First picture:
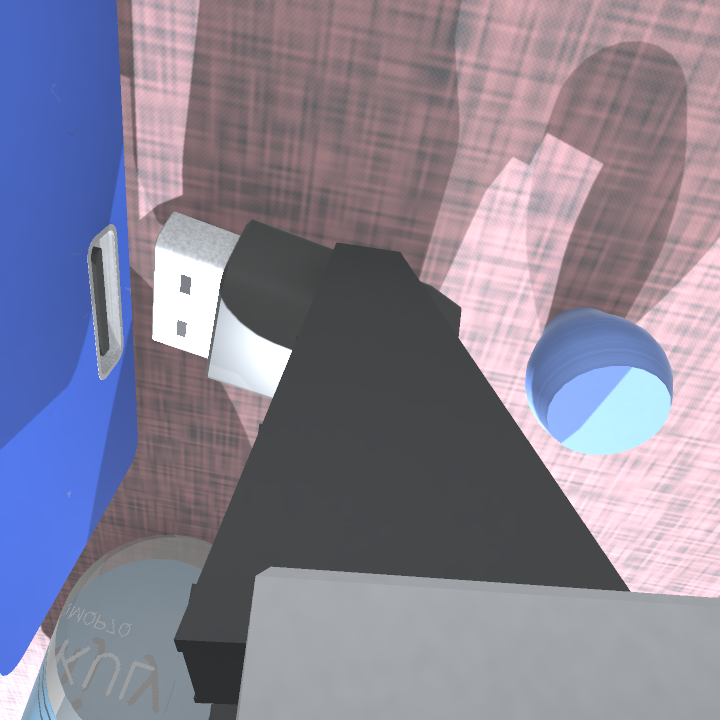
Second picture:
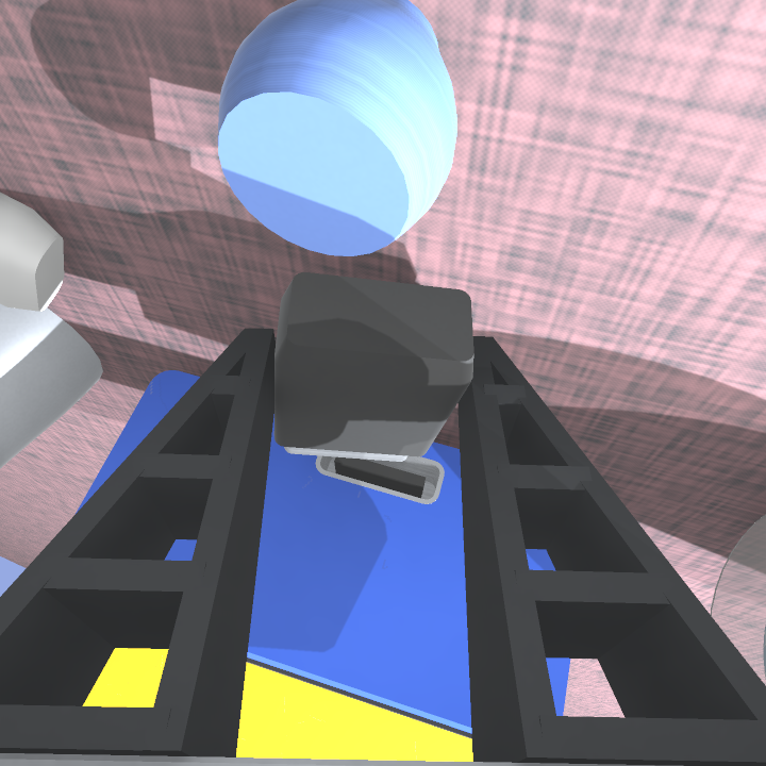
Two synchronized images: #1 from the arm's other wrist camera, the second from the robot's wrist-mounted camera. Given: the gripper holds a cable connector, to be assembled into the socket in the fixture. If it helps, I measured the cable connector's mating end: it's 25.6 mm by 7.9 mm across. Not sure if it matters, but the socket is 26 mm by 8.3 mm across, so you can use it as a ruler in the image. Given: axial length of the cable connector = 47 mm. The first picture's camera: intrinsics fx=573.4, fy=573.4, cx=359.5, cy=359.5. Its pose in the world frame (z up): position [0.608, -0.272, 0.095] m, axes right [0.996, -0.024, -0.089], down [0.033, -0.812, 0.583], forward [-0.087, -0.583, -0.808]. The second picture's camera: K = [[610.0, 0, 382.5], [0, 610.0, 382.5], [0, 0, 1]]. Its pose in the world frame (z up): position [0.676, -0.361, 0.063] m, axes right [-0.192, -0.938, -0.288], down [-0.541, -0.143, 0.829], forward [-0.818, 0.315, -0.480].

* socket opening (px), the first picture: (107, 305)
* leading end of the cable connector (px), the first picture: (162, 280)
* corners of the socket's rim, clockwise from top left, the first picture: (89, 247), (113, 226), (121, 352), (101, 378)
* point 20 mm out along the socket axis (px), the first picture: (222, 330)
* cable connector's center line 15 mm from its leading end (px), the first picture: (249, 311)
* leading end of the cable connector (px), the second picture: (347, 440)
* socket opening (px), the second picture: (379, 467)
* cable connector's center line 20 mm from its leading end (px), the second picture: (358, 399)
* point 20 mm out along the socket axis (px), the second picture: (381, 428)
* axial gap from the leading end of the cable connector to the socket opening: 9.5 mm
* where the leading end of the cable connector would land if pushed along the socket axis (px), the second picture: (348, 457)
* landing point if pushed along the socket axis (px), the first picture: (104, 267)

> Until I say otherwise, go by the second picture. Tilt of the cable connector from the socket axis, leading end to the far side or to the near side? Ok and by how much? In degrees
3 degrees to the far side

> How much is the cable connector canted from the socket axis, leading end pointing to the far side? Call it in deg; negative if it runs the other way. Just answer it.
3

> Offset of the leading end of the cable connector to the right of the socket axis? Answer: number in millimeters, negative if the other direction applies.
-6.8

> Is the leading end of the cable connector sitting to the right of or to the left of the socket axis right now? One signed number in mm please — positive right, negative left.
-6.8

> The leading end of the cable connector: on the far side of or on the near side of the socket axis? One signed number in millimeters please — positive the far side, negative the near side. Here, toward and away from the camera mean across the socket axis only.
2.6

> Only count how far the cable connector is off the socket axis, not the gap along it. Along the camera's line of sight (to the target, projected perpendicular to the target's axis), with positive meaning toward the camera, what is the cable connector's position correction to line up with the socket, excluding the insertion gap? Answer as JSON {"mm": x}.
{"mm": 2.6}

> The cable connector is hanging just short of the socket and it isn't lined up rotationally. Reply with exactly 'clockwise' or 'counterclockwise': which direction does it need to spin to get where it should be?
clockwise

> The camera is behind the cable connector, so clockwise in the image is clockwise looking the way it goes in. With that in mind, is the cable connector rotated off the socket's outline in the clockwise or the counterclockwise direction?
It's rotated off in the counterclockwise direction.

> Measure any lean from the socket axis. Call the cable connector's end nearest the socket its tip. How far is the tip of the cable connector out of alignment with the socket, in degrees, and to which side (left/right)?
8 degrees, left

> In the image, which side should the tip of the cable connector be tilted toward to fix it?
Right
